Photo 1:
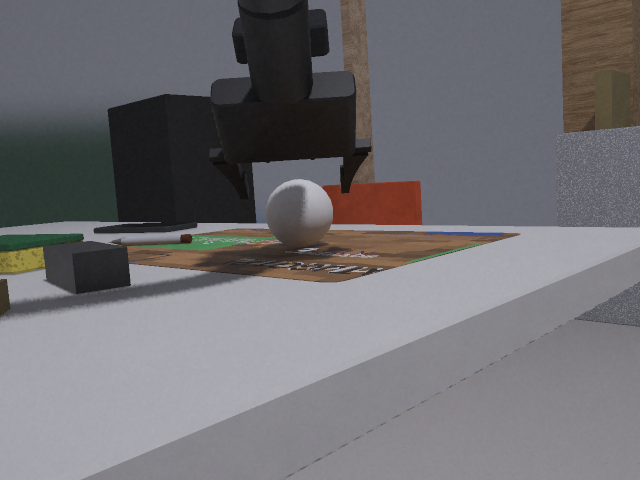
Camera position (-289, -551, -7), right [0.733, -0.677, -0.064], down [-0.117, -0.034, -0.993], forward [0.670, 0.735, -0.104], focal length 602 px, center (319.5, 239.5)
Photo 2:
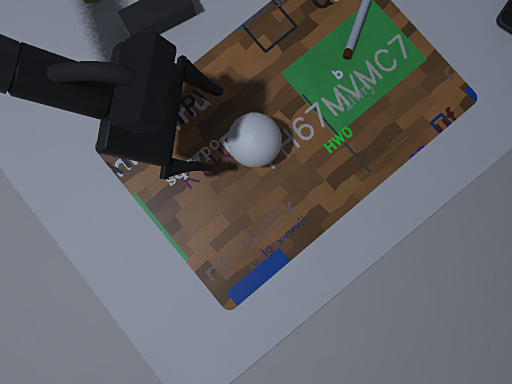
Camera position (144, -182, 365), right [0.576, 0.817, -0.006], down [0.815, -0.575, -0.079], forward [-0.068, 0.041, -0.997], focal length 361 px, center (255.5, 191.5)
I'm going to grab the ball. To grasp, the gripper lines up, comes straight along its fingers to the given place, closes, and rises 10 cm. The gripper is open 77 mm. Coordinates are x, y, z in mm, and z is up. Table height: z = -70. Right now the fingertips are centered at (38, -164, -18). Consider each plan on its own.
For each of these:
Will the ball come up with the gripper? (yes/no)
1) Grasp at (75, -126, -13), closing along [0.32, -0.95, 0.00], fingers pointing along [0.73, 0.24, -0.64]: no
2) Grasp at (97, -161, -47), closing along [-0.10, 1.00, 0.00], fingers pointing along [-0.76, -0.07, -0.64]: no
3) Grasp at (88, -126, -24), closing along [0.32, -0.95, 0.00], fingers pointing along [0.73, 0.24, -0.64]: no
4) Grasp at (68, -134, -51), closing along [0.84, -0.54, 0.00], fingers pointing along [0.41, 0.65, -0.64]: yes
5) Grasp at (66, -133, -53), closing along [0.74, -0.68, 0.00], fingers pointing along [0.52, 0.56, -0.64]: yes
